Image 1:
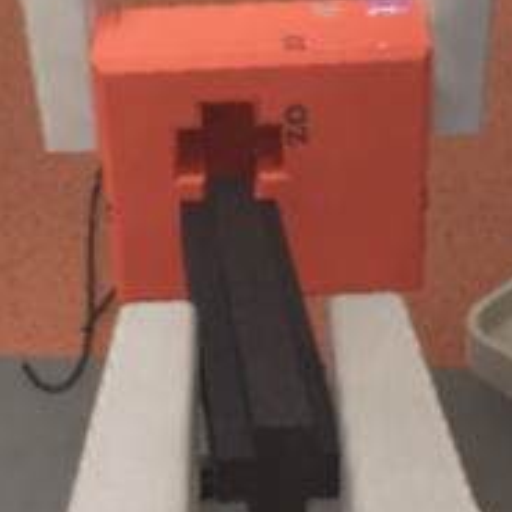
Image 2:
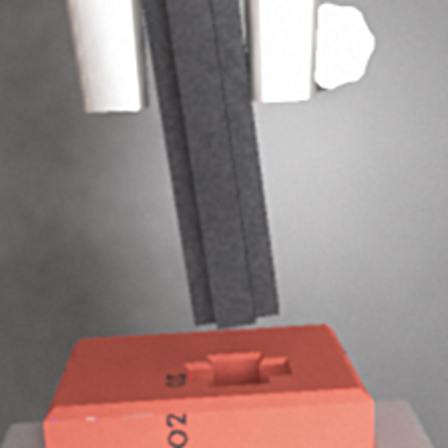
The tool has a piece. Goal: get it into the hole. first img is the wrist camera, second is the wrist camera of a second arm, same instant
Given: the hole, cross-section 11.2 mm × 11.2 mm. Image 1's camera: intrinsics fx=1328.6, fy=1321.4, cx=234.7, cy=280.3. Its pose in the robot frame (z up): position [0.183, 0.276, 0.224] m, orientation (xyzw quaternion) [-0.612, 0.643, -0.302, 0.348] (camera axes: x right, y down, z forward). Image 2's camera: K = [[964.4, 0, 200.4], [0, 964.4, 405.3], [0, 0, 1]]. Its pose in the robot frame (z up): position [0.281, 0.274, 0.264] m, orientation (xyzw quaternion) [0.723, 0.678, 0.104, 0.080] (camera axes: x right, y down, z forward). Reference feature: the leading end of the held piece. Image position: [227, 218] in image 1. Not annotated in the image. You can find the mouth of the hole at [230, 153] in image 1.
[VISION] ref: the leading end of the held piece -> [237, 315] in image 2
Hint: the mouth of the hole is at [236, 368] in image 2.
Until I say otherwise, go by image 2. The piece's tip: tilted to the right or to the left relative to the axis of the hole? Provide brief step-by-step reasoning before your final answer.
Tip at [237, 315]
30 mm back along its center line: [198, 53]
If it were straight, that would be at [224, 50]
The difference has a component of 26.0 px to the left
At about 9.1 px/mm, that's 26.0 / 9.1 = 2.9 mm
Its back end leans asin(2.9 / 30) = 6° that way, so its tip points to the right
Answer: right
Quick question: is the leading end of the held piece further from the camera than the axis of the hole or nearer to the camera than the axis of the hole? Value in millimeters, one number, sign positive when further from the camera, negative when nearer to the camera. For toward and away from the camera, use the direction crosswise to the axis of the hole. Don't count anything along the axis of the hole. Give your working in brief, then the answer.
Image 2: tip at [237, 315], hole at [236, 368]
Image 1: tip at [227, 218], hole at [230, 153]
Let g be the gap along the axis, d the offset away from image 2's camera, and s the offset to the right in image 2
s ≈ 0.4 mm
In image 2 it looks 6.4 mm out along the axis: 0.95 g + 0.3 d = 6.4
In image 1 it looks 6.9 mm out along the axis: 0.43 g + 0.9 d + 0.01 s = 6.9
Solving: g = 5.1 mm, d = 5.2 mm
Answer: 5.2
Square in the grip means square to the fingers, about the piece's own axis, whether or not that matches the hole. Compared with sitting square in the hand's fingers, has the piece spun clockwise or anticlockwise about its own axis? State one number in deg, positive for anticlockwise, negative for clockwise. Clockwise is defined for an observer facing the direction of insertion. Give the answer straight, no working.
-5
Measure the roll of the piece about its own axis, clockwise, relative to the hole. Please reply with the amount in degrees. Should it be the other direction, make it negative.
4
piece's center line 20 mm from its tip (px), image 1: [248, 319]
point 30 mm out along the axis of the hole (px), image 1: [231, 299]
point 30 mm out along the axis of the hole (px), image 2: [223, 100]
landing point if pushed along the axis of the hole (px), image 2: [239, 356]
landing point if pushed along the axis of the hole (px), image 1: [227, 196]
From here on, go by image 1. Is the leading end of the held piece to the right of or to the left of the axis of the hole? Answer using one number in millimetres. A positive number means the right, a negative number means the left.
-0.3
